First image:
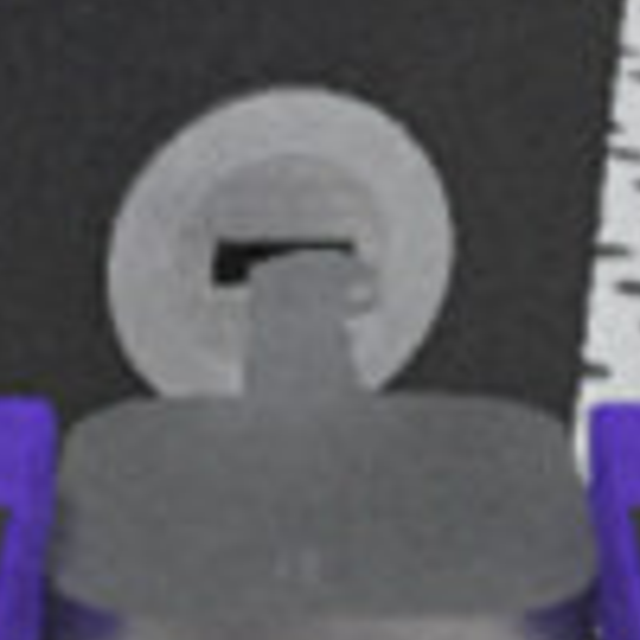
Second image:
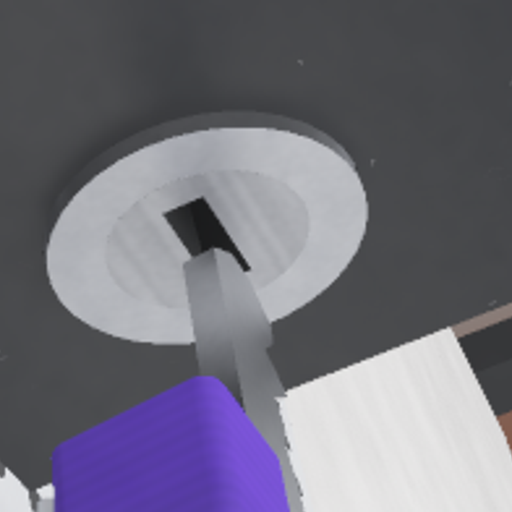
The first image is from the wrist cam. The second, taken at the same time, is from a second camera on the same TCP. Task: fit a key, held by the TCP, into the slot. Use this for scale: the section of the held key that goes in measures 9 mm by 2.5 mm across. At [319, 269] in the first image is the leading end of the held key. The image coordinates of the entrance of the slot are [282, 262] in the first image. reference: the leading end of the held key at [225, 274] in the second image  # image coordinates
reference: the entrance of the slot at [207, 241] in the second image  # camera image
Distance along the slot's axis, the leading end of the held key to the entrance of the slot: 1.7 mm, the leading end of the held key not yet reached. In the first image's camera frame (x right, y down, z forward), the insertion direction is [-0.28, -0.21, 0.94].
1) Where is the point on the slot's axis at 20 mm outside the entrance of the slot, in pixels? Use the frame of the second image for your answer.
[273, 476]
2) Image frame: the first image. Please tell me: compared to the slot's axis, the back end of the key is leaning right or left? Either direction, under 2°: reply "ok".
left
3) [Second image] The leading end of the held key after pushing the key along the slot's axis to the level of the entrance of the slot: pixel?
[219, 256]
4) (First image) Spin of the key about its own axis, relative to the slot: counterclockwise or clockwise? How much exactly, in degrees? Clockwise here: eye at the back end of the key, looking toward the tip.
counterclockwise, 5.4°
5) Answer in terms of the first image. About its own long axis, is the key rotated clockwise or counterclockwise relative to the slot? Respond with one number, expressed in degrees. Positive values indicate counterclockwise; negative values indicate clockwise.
5.4
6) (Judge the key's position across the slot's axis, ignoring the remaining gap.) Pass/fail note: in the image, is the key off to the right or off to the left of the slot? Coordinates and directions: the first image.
Off to the right
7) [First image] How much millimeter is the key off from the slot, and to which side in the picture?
2.0 mm to the right
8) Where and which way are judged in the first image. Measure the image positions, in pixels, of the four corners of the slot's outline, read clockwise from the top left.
[214, 239], [354, 238], [350, 284], [209, 286]
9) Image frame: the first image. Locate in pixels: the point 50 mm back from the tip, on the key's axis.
[319, 615]
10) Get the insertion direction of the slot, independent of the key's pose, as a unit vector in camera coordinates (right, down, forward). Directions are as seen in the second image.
[-0.13, -0.68, 0.72]
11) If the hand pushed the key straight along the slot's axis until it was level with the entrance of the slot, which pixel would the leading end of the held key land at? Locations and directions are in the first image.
[312, 259]
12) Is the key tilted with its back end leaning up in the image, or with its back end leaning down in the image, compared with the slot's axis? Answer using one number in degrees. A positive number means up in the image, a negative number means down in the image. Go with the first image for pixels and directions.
1.9
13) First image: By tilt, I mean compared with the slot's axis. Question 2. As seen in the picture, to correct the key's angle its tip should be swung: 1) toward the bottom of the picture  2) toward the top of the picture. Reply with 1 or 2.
2
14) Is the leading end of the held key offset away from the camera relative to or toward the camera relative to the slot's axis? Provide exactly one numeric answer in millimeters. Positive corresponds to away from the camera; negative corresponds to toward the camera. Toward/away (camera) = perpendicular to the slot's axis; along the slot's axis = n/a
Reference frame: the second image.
2.0
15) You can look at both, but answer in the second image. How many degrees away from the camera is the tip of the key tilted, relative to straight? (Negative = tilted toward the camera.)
16.2°
